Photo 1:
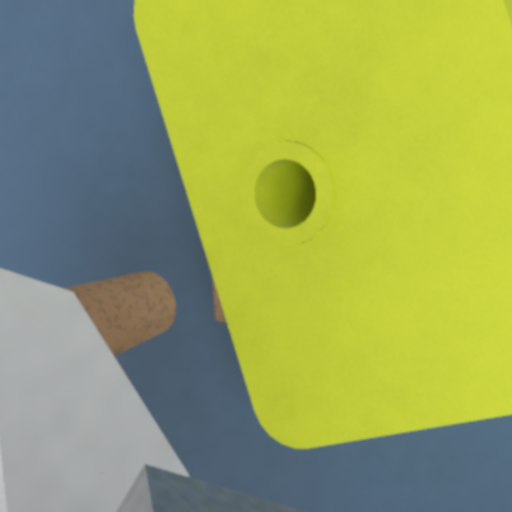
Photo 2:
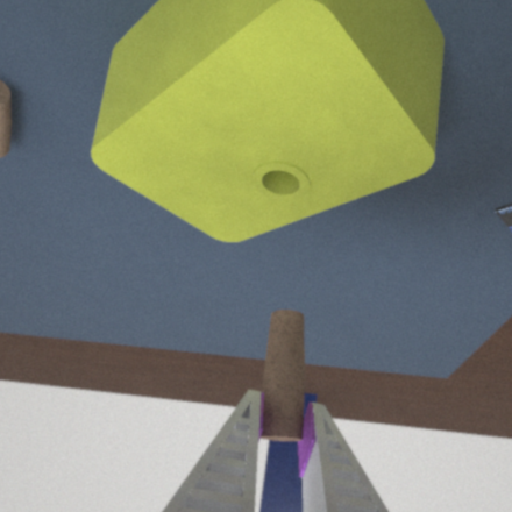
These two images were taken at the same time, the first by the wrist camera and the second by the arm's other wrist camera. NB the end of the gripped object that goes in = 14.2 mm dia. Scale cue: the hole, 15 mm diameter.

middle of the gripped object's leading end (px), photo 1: [150, 302]
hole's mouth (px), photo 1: [284, 194]
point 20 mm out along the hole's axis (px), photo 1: [233, 203]
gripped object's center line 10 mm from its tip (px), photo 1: [112, 315]
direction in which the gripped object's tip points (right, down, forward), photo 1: [0.73, -0.24, 0.64]
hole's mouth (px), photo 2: [280, 183]
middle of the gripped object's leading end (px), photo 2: [287, 315]
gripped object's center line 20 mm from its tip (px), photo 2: [284, 371]
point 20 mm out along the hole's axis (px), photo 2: [274, 230]
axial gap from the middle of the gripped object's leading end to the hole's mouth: 57.6 mm
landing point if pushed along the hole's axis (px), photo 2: [307, 166]
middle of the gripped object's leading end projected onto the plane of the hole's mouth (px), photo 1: [312, 257]
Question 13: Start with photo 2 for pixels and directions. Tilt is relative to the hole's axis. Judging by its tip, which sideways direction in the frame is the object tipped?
Left
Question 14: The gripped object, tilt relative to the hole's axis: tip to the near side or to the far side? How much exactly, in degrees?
1 deg to the near side
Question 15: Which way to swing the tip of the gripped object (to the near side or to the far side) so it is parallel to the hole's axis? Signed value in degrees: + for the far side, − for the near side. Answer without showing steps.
1
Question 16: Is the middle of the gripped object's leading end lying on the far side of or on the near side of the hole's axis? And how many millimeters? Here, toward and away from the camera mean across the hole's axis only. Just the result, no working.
12.0 mm to the near side
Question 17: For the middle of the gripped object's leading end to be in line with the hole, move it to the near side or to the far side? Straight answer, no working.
far side
